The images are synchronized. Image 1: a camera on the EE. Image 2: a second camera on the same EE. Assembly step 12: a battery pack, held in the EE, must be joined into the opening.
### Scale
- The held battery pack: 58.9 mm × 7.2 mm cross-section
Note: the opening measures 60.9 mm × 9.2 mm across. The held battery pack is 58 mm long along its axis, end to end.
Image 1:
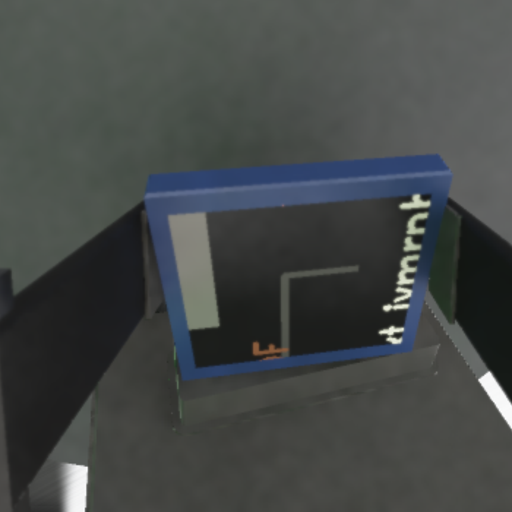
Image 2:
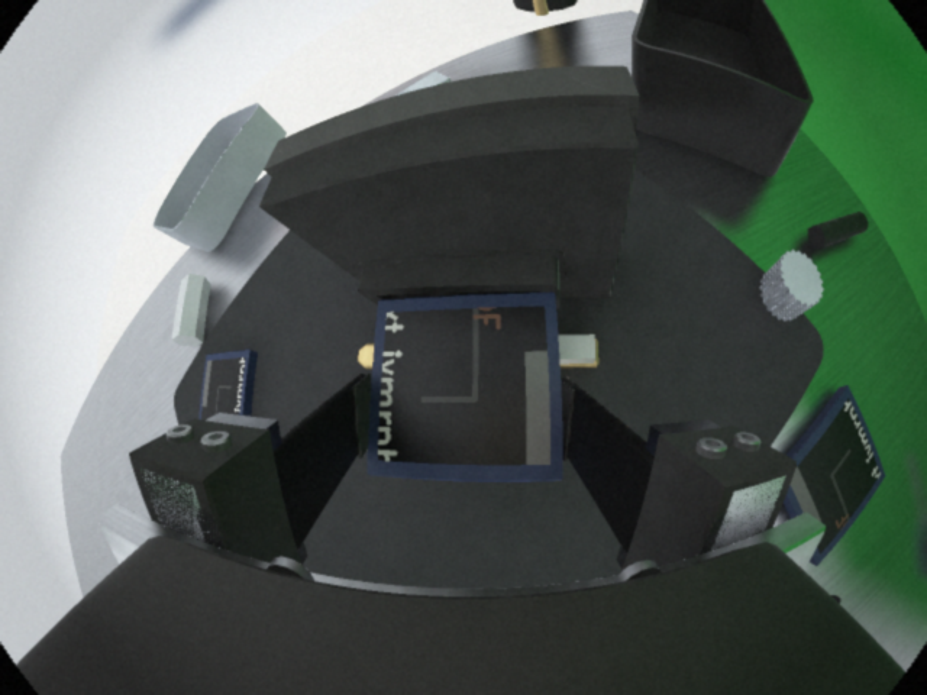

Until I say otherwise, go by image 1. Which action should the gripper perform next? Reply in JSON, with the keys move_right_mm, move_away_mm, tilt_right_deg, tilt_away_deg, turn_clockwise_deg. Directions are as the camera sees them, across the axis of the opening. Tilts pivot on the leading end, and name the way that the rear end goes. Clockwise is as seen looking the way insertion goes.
{"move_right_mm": 2.4, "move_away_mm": 8.7, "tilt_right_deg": 5, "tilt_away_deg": 4, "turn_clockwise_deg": -9}
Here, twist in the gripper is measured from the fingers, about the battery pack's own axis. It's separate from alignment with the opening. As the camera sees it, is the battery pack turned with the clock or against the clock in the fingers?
against
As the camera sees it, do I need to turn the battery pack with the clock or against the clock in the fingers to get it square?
with
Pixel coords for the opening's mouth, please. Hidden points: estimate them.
[310, 336]
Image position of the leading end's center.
[298, 354]
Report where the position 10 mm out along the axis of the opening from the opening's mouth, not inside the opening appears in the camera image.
[314, 312]
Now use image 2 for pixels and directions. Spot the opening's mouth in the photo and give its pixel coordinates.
[455, 298]
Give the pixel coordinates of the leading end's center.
[465, 298]
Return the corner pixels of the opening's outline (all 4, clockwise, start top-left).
[377, 296], [539, 292], [542, 302], [389, 304]
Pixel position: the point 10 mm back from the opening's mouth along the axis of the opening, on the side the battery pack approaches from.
[452, 324]
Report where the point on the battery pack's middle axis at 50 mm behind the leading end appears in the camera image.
[462, 453]
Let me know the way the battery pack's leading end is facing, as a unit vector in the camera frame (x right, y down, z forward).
[0.01, -0.96, 0.27]
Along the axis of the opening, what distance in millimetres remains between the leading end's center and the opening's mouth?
3 mm
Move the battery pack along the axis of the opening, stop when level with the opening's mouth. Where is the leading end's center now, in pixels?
[465, 290]
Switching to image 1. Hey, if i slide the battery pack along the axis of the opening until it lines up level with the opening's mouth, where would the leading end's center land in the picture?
[297, 362]
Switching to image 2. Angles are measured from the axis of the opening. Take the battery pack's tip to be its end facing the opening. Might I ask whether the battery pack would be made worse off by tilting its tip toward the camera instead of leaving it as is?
No
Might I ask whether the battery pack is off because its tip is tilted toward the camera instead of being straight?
No
